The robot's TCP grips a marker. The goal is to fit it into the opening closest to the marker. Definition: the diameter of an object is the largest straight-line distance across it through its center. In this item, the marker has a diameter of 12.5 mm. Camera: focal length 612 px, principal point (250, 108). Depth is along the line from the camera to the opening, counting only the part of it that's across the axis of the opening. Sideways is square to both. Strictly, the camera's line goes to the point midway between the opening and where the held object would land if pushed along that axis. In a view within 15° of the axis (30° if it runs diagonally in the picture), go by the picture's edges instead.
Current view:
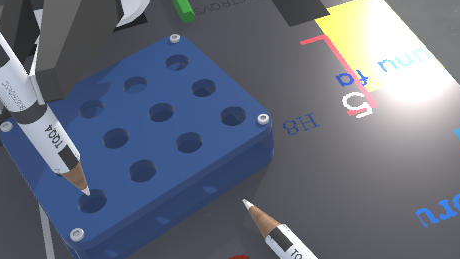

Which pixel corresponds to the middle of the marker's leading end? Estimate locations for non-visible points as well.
(88, 194)
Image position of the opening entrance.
(92, 201)
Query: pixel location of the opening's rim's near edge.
(97, 211)
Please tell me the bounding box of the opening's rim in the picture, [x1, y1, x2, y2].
[77, 189, 106, 213]
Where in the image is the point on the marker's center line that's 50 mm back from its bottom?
(37, 120)
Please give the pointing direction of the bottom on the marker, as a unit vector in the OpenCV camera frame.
[0.19, 0.65, 0.73]
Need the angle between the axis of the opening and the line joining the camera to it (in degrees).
39°
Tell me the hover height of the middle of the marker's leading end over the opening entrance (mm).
8.4 mm
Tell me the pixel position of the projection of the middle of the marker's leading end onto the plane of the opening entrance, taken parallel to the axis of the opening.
(93, 205)
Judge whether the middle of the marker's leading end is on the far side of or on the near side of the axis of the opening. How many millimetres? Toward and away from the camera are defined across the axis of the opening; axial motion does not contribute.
near side, 2.6 mm
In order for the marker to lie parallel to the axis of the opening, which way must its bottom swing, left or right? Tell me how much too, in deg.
left, 6°
